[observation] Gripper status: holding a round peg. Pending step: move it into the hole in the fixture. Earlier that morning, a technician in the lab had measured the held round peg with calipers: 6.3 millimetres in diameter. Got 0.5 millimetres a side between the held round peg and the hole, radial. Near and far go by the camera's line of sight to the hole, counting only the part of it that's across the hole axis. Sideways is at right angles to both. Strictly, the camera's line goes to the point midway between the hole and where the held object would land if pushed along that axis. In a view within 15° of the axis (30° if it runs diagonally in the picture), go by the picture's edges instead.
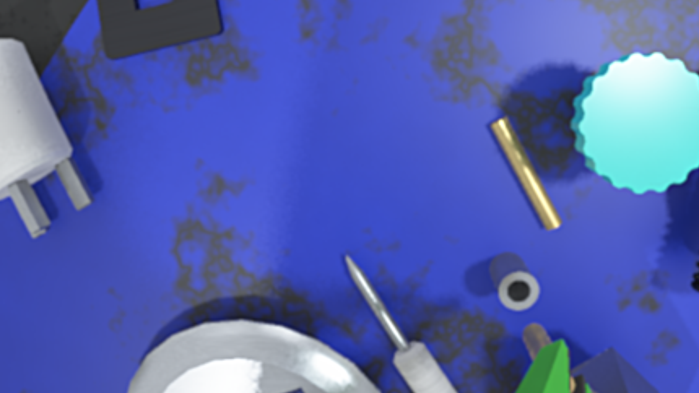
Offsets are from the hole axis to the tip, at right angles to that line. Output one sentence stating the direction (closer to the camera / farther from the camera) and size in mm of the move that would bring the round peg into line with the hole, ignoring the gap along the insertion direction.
Move it 4.1 mm closer to the camera.
